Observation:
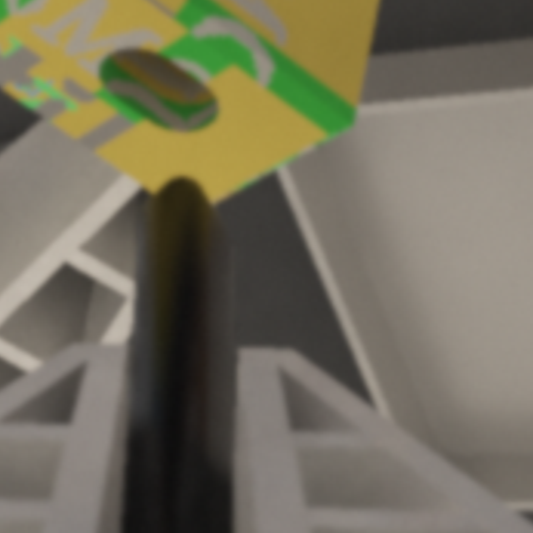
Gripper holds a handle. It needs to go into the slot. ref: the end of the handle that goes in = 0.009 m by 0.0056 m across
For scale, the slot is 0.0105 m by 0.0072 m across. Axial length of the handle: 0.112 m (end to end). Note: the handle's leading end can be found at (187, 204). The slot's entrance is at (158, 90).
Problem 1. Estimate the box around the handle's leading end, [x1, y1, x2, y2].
[159, 176, 215, 232]
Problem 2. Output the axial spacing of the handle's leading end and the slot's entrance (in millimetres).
10.9 mm
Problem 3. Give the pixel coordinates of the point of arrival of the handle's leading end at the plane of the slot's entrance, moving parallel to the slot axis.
(215, 95)
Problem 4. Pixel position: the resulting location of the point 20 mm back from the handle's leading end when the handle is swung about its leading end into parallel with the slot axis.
(129, 431)
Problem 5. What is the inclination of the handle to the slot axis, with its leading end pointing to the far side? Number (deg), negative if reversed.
17
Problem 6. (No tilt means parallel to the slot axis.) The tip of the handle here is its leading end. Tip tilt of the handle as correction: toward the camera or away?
As correction, the tip should be tilted 17° toward the camera.
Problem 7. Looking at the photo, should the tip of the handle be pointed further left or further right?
It should be pointed further right.
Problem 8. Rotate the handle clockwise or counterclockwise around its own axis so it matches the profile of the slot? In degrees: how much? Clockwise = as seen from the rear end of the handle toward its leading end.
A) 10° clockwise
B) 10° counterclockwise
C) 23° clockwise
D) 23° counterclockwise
D
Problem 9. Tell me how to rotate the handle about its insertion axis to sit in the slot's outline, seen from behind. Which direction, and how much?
Counterclockwise, 23 degrees
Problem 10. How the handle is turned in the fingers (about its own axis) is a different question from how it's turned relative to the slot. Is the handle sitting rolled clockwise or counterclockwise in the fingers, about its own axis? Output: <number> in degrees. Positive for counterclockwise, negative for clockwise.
26
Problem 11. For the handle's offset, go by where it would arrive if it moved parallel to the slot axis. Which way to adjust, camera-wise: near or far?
Far.
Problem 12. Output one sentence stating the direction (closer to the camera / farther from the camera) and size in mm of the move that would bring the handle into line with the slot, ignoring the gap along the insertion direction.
Move it 1.3 mm farther from the camera.
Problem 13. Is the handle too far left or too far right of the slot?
right
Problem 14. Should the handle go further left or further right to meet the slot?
left
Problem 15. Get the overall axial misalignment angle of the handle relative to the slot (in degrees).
19°
